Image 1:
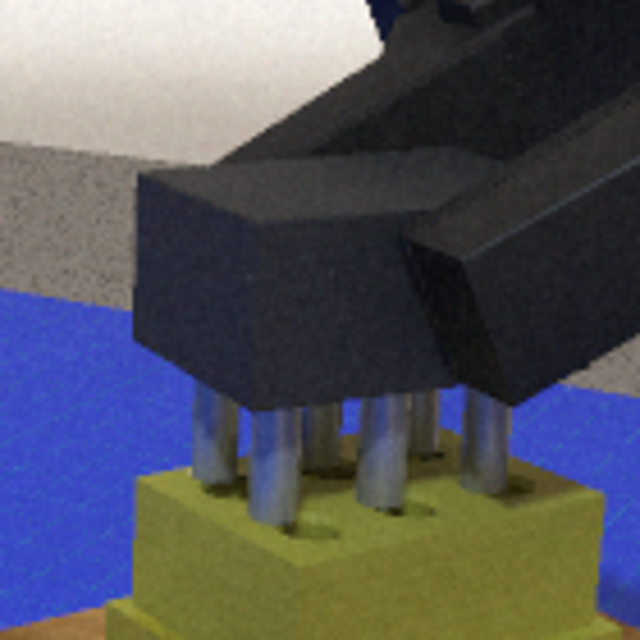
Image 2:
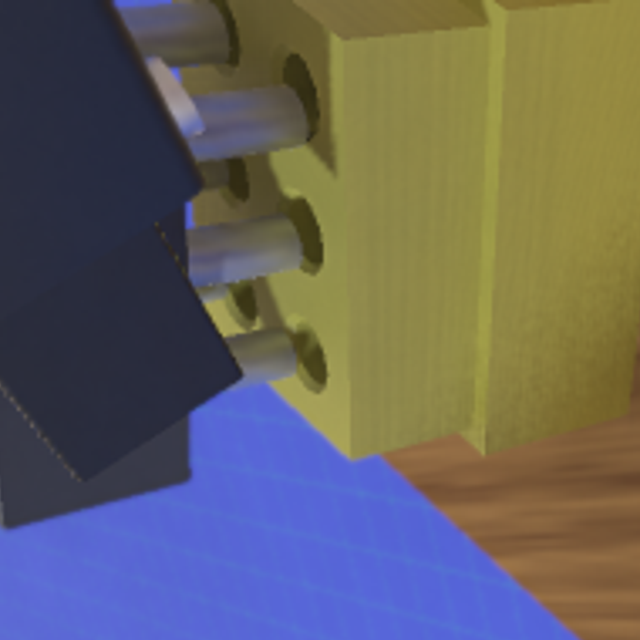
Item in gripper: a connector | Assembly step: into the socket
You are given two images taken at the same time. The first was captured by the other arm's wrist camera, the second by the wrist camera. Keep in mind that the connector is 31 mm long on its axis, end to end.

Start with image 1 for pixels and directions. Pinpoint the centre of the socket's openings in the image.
(367, 485)
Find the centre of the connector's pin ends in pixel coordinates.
(347, 480)
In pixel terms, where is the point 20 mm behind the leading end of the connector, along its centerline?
(357, 290)
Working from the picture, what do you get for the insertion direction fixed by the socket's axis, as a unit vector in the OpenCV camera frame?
[0.01, 0.96, 0.27]
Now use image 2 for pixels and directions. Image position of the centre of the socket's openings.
(263, 199)
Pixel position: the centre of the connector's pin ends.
(250, 200)
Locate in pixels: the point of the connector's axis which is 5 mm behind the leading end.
(199, 208)
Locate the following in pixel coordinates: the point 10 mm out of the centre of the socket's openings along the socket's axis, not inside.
(159, 216)
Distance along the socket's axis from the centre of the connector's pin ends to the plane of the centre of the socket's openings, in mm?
0.2 mm
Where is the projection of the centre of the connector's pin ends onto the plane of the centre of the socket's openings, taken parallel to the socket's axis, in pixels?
(252, 200)
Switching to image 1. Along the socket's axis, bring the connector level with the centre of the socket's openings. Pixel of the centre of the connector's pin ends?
(346, 481)
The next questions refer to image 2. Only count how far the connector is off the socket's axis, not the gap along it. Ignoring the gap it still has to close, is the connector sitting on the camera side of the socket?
No
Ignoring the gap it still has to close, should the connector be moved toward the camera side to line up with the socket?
Yes
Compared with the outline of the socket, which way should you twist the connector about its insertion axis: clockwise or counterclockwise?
Twist it counterclockwise.
